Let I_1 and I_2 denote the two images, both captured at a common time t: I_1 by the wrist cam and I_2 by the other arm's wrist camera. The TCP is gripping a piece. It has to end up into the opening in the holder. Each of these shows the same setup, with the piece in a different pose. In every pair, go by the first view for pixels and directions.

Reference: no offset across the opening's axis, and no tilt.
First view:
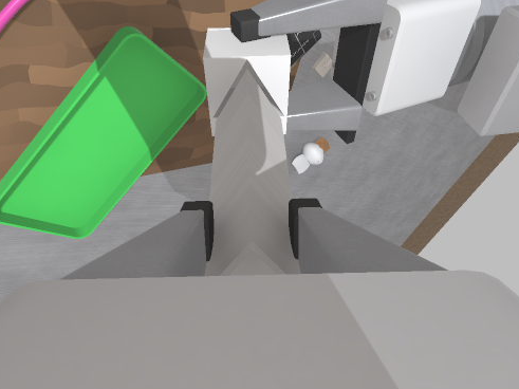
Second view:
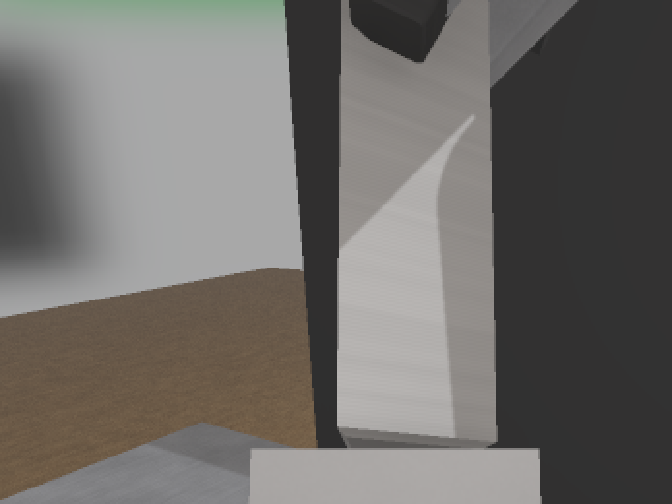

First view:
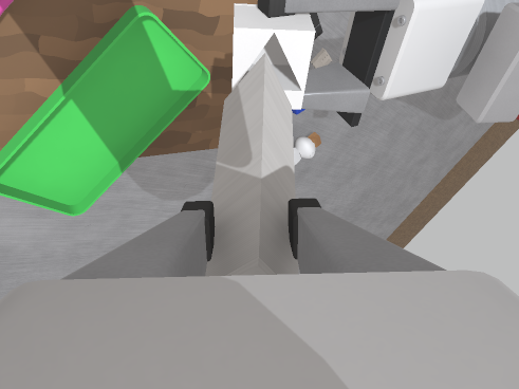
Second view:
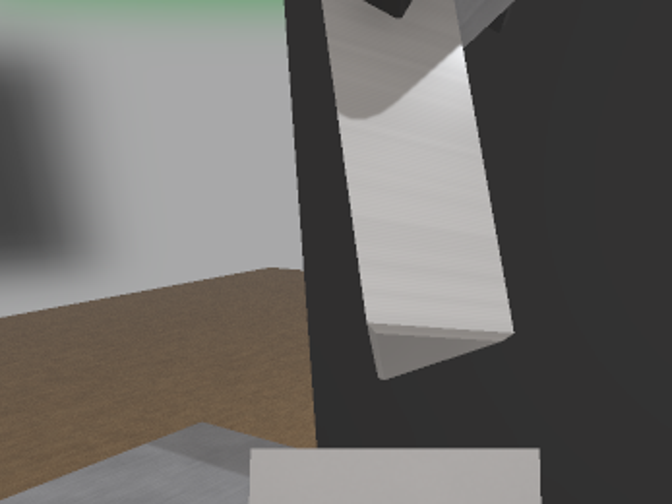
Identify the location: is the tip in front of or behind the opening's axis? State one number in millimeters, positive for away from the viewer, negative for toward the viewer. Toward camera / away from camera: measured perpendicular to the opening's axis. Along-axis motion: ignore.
-5.6
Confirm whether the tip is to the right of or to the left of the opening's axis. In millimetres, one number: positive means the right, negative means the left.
-5.0
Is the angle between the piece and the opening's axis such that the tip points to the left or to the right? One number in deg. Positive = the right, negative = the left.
4
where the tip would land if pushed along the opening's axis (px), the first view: [258, 62]

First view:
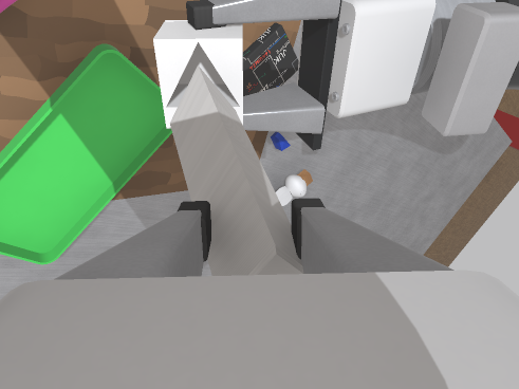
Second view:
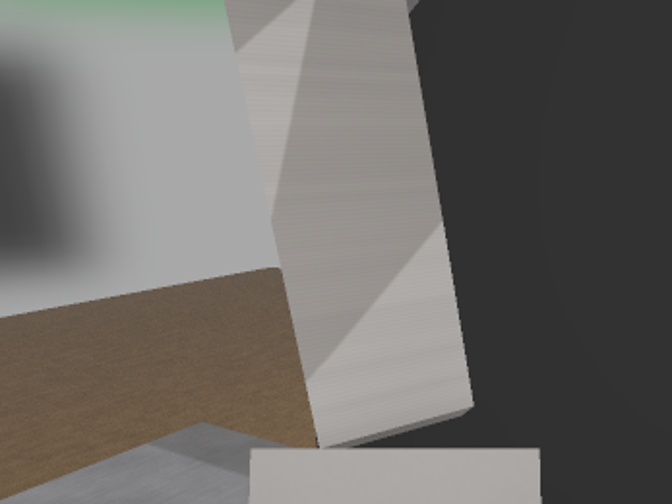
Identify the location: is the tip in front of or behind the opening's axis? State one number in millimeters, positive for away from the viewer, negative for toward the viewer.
3.1
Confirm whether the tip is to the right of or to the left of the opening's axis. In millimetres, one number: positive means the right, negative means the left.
0.8
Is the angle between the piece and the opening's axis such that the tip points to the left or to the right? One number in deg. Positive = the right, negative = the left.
-20
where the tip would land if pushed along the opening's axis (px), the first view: [202, 93]

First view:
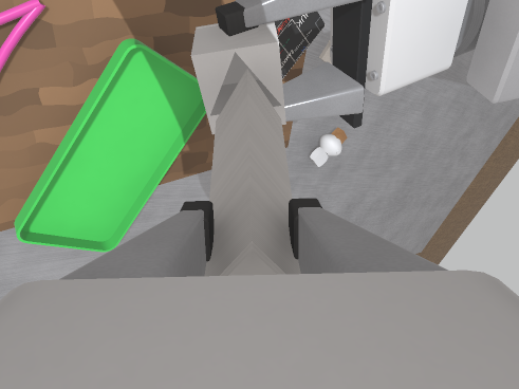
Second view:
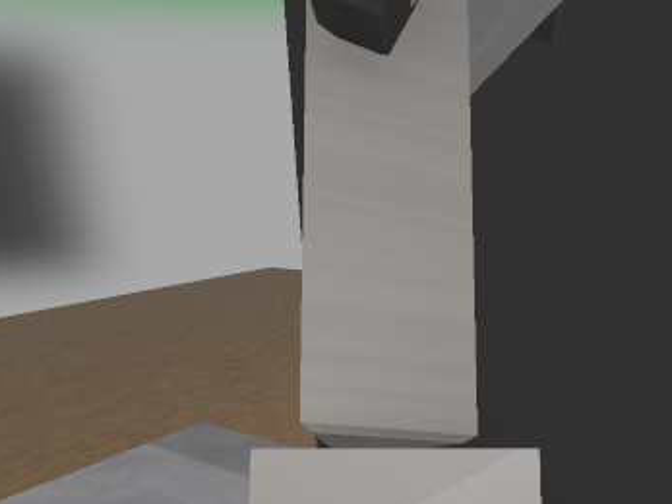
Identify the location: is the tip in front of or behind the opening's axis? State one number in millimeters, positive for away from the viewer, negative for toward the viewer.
3.4
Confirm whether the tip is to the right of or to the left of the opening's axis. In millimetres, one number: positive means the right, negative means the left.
2.3
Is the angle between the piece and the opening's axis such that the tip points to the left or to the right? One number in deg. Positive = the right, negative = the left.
1
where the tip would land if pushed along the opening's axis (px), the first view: [247, 98]

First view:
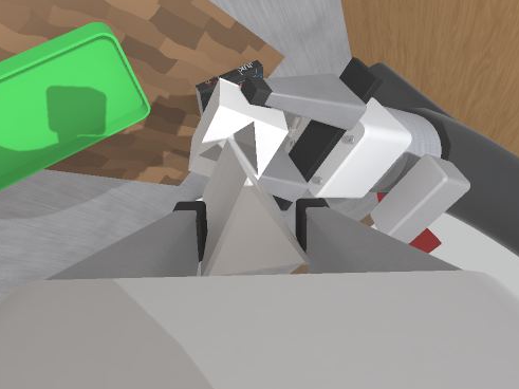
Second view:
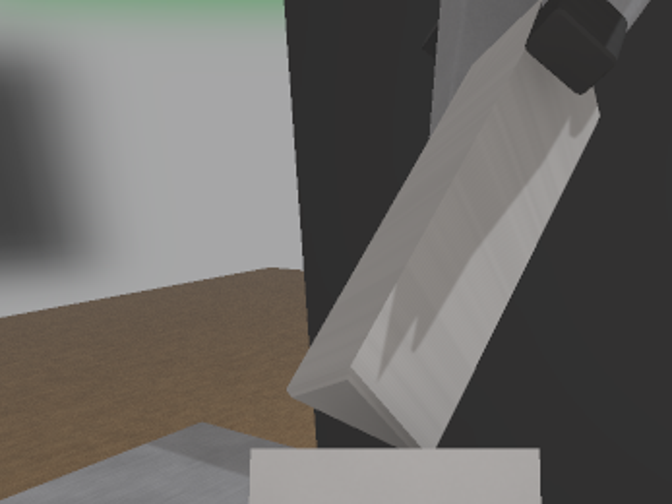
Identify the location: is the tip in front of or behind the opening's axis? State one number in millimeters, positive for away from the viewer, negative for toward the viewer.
6.5
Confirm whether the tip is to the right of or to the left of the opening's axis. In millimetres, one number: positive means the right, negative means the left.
-3.4
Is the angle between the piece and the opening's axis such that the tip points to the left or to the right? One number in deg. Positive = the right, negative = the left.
-4
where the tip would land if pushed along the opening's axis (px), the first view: [230, 162]
